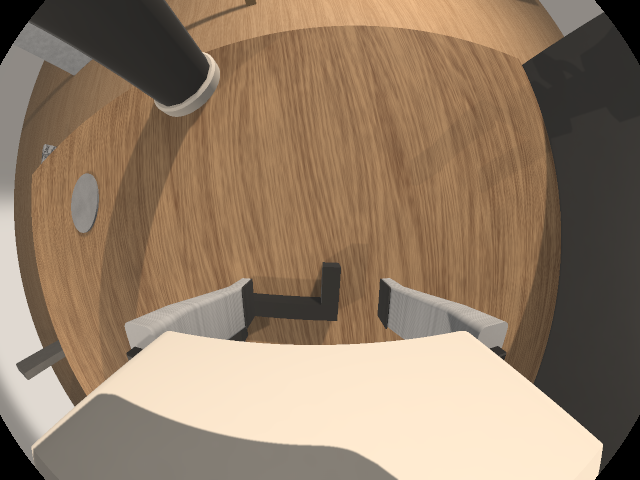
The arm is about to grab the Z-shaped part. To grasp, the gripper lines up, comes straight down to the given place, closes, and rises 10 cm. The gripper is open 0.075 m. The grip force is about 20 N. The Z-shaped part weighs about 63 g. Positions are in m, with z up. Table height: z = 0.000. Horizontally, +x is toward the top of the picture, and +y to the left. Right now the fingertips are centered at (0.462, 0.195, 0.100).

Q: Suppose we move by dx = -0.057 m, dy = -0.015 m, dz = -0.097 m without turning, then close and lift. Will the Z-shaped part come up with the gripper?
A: No

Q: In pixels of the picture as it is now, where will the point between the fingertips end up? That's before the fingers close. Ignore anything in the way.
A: (330, 316)

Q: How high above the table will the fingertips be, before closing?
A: 0.003 m

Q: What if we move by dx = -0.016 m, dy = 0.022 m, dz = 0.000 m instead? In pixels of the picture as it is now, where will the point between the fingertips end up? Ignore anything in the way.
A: (280, 322)

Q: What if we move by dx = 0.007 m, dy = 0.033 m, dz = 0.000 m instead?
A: (260, 287)
